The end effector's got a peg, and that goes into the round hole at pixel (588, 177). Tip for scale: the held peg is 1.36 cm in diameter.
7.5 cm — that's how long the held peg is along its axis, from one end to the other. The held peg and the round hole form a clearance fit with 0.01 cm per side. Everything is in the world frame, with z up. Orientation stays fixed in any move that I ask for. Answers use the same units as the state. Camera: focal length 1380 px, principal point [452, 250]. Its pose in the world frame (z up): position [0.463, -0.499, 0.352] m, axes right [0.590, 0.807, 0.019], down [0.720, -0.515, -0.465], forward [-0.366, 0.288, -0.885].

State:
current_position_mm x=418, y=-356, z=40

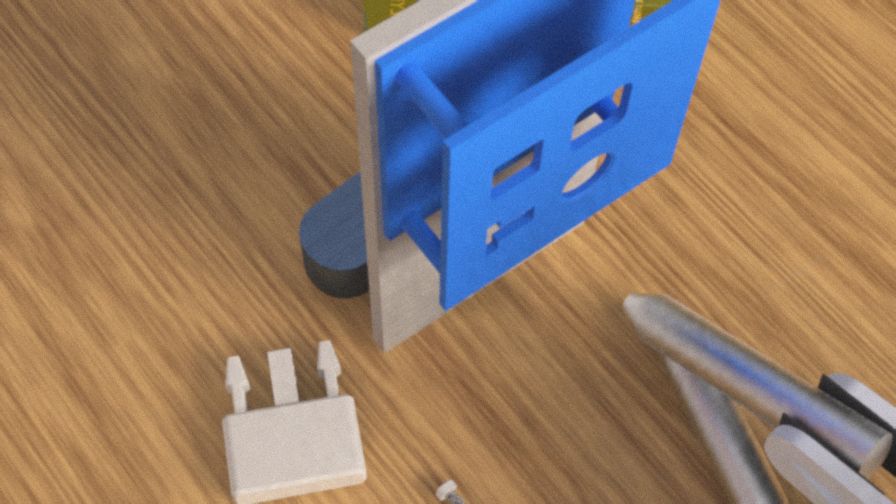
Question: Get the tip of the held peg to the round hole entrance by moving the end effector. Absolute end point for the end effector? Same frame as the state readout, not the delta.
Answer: x=408, y=-370, z=103
